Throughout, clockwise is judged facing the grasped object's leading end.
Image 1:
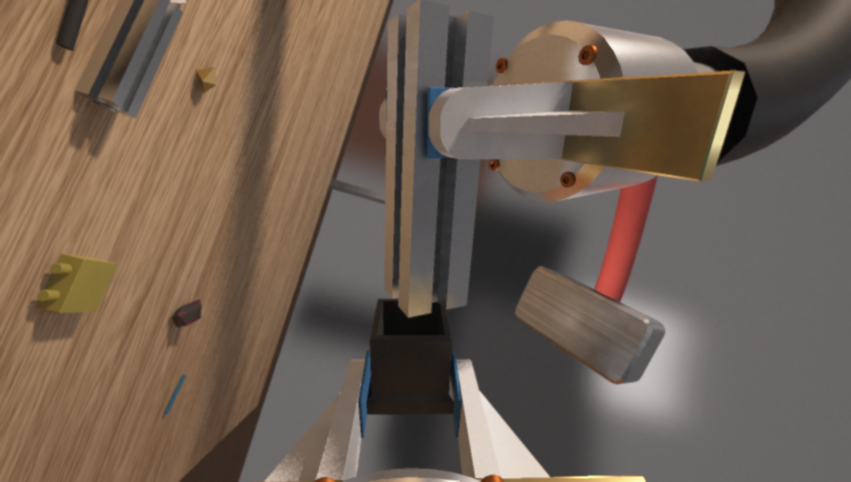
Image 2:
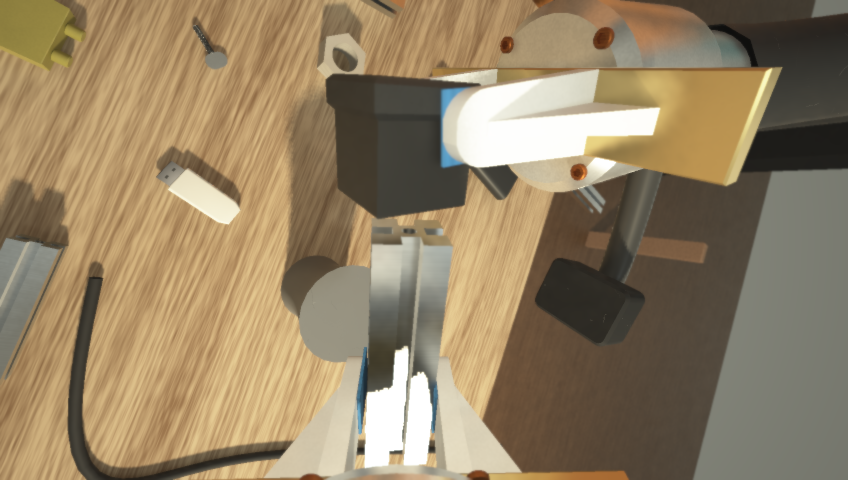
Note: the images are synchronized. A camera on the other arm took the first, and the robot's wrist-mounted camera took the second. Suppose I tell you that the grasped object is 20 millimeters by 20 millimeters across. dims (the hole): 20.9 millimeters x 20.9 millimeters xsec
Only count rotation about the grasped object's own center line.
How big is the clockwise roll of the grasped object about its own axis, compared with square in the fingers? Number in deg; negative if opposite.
-5

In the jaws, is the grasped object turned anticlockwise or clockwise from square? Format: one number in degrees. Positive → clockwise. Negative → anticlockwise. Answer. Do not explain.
-5
